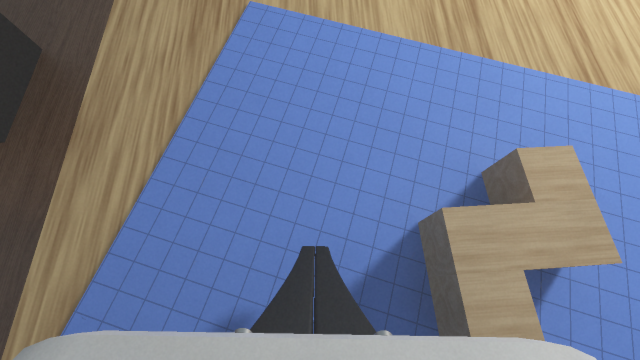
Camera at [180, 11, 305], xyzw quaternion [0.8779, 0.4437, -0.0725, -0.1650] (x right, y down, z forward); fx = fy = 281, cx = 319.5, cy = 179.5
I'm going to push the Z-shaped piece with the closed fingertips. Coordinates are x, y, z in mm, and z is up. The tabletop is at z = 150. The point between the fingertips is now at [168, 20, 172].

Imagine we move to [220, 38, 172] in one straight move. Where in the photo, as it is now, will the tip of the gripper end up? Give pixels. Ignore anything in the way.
[420, 326]

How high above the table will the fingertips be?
22 mm

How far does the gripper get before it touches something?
All the way

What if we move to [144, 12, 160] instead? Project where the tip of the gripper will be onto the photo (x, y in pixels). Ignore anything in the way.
[274, 225]
